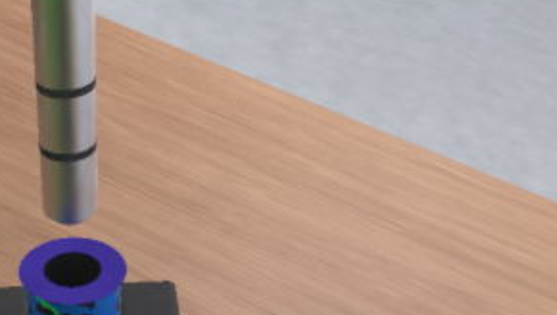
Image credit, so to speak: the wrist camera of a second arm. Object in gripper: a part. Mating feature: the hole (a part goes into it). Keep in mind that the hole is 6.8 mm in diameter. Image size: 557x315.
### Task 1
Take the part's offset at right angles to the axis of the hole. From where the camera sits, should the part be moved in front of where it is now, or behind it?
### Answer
in front

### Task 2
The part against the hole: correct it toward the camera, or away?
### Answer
toward the camera
